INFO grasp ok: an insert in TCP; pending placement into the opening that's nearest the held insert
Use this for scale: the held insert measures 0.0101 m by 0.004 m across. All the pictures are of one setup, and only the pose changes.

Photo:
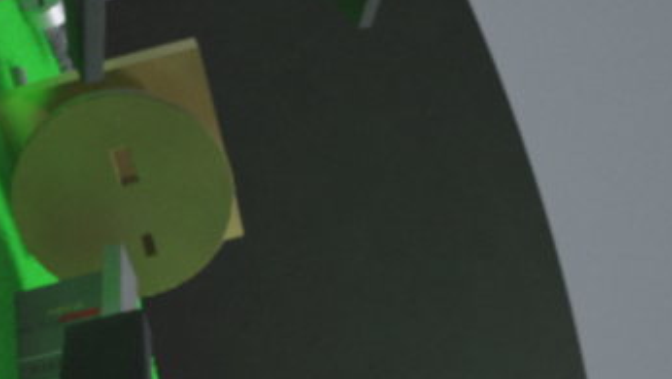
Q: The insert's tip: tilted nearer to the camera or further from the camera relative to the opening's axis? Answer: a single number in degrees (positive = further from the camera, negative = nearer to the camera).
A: 0
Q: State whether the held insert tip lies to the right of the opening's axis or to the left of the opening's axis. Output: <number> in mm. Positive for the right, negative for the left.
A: -1.3
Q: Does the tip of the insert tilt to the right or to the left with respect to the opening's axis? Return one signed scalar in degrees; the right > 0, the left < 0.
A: 0
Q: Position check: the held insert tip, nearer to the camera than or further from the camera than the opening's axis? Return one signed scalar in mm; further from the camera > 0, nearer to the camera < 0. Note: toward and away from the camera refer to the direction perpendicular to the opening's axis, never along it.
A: -1.0
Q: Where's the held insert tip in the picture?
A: [120, 263]
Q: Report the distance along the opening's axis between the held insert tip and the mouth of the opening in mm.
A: 62.4 mm

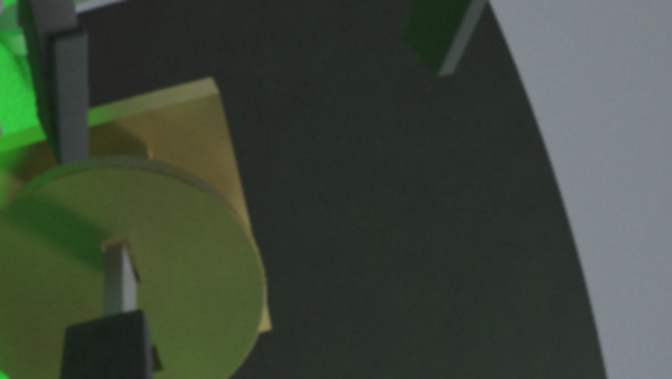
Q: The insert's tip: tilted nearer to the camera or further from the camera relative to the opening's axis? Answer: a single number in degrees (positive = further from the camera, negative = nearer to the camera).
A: 0
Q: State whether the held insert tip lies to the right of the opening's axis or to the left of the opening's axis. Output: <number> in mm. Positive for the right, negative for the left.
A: 0.0
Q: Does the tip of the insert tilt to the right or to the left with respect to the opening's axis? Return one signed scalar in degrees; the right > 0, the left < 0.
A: 0
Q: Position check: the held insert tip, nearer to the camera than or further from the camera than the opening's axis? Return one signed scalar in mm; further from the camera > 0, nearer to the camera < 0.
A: 0.0
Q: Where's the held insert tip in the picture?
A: [120, 263]
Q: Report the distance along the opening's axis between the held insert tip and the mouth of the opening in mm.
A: 0.7 mm
